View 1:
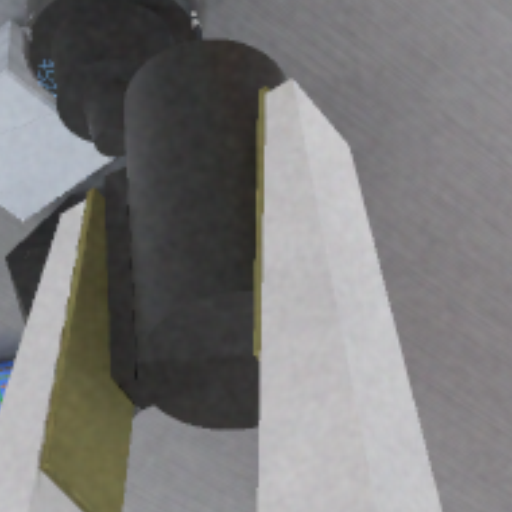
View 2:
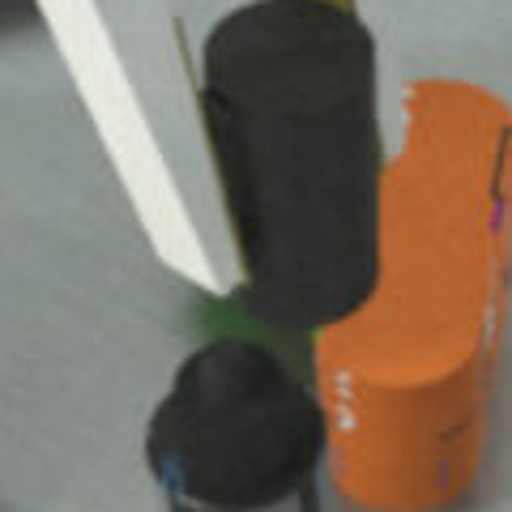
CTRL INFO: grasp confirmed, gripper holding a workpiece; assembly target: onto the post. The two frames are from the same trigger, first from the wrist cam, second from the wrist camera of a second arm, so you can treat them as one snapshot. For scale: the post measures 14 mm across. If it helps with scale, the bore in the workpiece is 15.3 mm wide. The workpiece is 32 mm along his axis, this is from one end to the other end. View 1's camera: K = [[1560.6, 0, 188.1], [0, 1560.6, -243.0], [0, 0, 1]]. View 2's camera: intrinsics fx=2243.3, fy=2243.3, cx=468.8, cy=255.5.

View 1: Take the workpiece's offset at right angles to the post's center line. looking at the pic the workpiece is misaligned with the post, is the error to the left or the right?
to the right

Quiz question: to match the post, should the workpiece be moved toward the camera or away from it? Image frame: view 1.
Away from it

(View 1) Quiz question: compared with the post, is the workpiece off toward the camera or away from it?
Toward it
